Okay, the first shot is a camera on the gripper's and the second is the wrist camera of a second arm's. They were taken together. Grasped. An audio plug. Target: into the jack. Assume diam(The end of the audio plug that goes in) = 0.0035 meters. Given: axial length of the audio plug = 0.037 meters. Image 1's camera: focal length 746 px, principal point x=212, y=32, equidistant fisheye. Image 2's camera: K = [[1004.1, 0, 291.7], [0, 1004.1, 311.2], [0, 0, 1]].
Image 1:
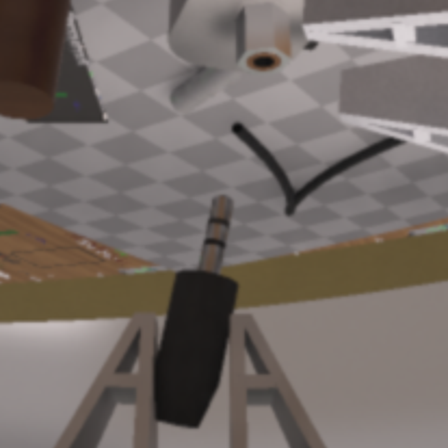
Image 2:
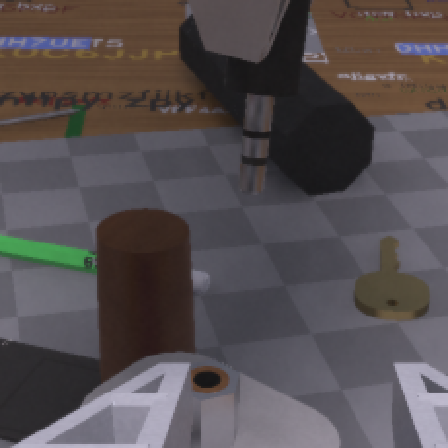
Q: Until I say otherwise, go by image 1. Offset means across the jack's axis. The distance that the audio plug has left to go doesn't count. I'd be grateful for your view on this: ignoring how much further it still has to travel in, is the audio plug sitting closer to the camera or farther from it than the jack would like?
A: closer
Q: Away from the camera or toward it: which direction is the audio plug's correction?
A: Away from the camera.
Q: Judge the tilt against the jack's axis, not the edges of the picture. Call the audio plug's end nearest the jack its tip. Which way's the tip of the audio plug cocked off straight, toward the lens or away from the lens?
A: Away
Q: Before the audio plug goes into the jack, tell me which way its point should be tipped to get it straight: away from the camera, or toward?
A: Toward
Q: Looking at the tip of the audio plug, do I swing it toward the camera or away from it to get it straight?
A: Toward
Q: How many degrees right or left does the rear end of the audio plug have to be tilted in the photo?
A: 11° right.
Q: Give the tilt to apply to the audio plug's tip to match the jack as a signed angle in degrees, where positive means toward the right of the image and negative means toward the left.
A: -11°
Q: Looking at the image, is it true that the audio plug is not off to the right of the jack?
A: Yes
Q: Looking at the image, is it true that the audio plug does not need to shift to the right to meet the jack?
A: No
